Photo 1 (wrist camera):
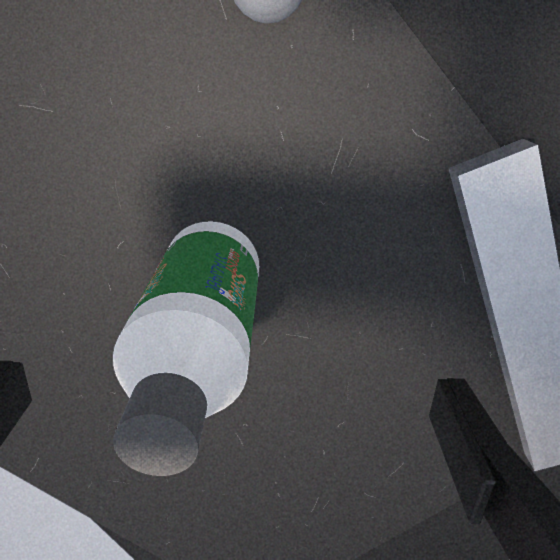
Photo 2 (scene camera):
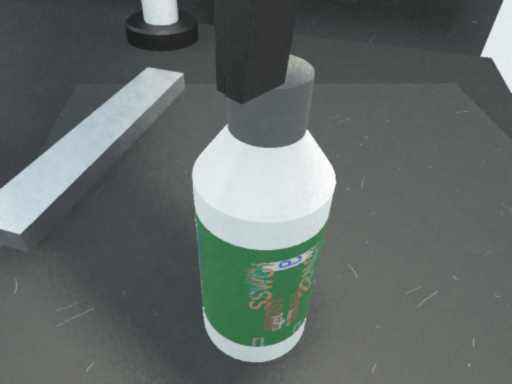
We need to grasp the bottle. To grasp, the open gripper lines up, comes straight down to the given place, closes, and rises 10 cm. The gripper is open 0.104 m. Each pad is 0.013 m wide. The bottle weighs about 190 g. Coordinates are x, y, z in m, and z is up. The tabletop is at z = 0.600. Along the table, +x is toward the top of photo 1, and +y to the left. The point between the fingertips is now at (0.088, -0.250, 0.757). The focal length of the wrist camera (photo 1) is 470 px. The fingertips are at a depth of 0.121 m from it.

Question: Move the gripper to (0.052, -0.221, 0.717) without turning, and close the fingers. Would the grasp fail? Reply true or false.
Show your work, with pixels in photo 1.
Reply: Open fingertips: (28, 388) and (311, 399)
Their height above the table: 0.117 m
Way in: clear.
The fingers overlap it by 0.022 m from their tips.
Width at the pads: 0.027 m
Once gripped, the pads press on it head-on.
Weight: about 190 g
Center of mass: (196, 317), 0.003 m horizontally from the middle of where it's gripped
The pads can hold that.
Answer: false
